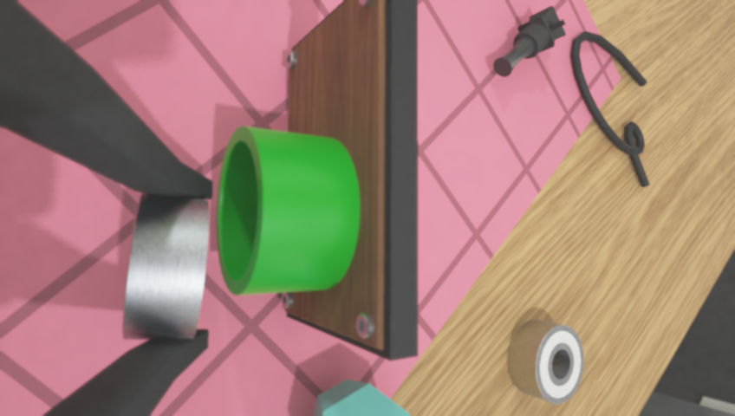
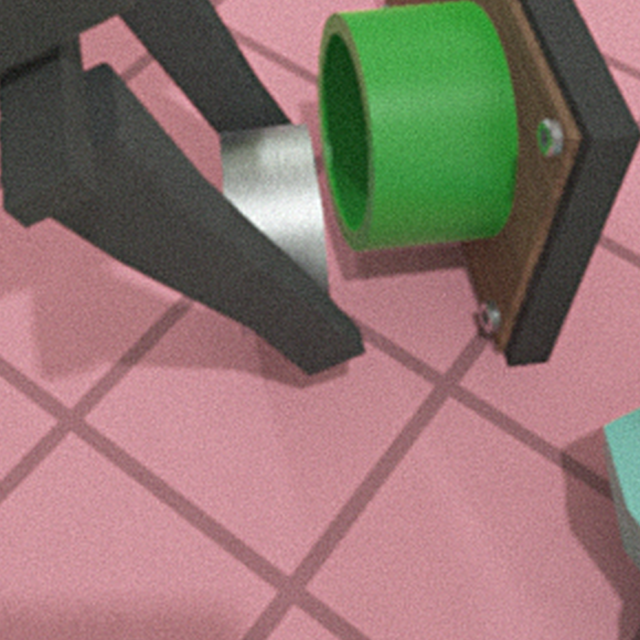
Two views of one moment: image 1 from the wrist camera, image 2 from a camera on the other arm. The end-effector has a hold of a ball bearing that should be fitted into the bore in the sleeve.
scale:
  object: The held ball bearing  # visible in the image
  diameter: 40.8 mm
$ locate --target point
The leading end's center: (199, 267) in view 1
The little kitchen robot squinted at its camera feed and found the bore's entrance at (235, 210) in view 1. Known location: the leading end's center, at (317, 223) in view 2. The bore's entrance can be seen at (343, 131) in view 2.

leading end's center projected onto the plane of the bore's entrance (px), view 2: (357, 219)

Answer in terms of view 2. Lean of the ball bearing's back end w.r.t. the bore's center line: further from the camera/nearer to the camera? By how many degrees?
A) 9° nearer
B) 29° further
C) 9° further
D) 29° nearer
C

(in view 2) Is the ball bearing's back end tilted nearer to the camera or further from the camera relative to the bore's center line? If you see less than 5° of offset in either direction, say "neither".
further
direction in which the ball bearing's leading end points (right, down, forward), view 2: [0.99, -0.12, -0.03]
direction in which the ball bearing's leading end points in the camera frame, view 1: [0.90, 0.11, 0.41]
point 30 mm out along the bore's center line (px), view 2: (199, 145)
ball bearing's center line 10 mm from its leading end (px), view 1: (162, 265)
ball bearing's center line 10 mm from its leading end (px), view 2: (268, 229)
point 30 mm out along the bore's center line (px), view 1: (119, 206)

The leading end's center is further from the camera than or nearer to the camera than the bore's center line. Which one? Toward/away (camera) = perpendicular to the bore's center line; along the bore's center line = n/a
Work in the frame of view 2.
nearer

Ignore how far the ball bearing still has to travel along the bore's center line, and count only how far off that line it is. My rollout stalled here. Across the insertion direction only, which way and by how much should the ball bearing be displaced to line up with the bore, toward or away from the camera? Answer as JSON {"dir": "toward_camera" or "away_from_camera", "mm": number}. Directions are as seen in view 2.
{"dir": "away_from_camera", "mm": 4.8}

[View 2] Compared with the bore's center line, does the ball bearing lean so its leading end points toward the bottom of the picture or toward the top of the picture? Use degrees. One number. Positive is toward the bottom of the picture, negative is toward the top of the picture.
-1

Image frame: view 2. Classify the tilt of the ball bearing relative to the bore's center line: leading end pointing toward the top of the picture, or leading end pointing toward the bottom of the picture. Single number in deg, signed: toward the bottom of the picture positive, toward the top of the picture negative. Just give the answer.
-1
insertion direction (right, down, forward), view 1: [0.85, 0.04, 0.53]
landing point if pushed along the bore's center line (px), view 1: (227, 266)
